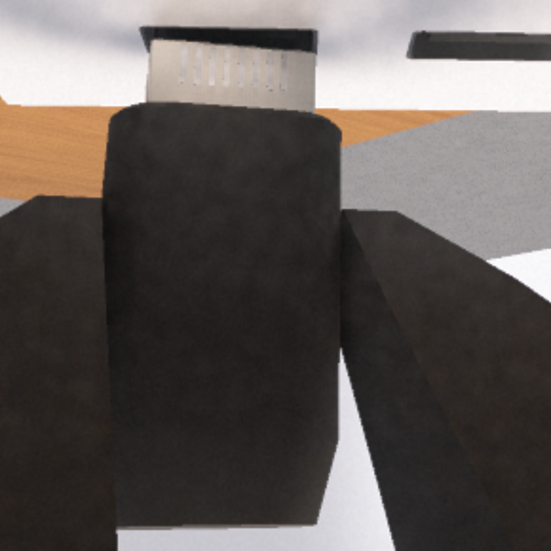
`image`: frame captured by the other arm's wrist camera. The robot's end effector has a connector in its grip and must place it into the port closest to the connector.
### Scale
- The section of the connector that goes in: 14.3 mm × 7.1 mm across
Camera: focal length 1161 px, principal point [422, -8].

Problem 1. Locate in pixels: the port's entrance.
[231, 42]
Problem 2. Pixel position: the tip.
[231, 59]
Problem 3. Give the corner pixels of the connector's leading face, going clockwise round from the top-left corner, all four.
[151, 37], [316, 51], [303, 80], [147, 68]
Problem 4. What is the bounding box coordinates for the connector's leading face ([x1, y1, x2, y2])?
[147, 37, 316, 80]
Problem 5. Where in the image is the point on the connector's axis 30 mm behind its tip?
[211, 413]
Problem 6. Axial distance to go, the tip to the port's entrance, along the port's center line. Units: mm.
1 mm
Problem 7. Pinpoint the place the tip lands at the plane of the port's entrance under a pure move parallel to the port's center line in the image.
[231, 48]
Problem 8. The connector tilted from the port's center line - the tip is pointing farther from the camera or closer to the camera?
Farther
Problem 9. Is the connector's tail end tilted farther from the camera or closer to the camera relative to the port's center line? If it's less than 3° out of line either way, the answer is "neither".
Closer
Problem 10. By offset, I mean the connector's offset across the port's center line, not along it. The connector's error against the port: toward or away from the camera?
Away
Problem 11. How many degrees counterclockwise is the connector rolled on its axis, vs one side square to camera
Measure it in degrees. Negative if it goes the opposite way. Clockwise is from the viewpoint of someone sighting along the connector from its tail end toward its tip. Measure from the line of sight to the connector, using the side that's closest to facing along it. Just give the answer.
-5.3
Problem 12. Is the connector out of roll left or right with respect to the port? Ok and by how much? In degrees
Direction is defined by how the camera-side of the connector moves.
Right, 8.8°
